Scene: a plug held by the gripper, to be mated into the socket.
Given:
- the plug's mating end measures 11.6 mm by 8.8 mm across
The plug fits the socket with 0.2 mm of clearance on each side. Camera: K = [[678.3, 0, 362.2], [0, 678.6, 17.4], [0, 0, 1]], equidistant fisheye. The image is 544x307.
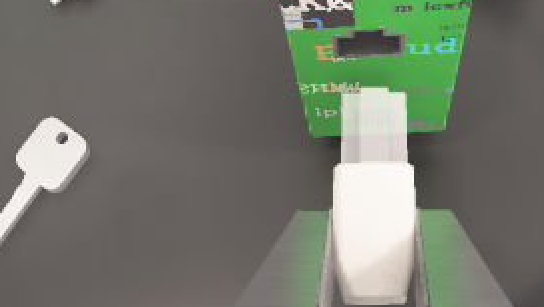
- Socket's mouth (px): [368, 45]
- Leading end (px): [374, 99]
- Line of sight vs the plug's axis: 65°
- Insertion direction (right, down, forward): [-0.04, -0.85, 0.53]
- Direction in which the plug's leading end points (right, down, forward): [0.01, -0.85, 0.53]
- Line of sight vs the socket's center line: 60°
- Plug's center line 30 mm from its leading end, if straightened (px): [381, 256]
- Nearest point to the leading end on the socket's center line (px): [370, 96]
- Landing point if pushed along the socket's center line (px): [371, 48]
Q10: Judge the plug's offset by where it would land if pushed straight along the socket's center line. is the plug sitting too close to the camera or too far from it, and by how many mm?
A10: too far from the camera, 1.3 mm
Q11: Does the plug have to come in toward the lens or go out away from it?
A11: in
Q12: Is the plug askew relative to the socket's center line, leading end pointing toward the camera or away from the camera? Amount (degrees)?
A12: 0°
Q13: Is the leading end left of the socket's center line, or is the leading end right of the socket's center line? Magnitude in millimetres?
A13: Right, 0.6 mm
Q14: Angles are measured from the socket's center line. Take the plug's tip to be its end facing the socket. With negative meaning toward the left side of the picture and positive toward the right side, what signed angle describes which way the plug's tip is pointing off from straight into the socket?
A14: +2°
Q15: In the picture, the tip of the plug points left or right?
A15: right
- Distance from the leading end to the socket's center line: 1.4 mm
